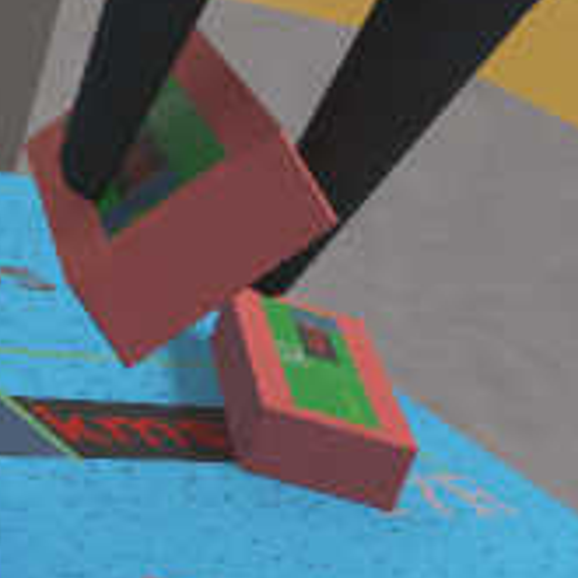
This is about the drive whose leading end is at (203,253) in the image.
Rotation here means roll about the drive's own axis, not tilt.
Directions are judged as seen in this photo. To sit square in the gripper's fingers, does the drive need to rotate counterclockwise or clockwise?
Counterclockwise
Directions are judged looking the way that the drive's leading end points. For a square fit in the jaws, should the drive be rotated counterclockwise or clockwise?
Clockwise
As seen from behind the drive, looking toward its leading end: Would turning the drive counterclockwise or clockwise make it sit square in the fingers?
Clockwise
